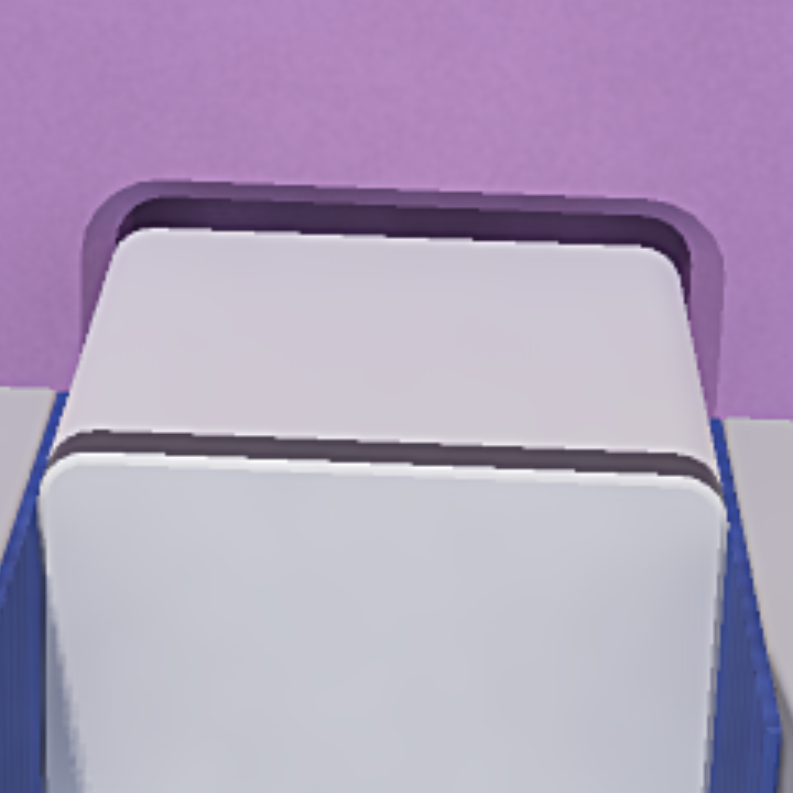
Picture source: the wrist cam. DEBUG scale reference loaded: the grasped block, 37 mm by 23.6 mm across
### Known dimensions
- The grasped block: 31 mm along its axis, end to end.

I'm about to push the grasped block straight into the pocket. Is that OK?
Yes. It's lined up and straight, so slide it straight in.
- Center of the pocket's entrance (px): (397, 391)
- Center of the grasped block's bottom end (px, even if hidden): (391, 400)
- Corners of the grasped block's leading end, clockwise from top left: (118, 230), (675, 251), (655, 565), (118, 543)
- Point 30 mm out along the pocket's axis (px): (382, 641)
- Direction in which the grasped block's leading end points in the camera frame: [0.03, -0.26, 0.97]
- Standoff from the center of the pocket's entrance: 1.3 mm
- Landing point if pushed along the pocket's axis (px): (391, 391)
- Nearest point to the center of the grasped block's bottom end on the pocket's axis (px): (397, 400)
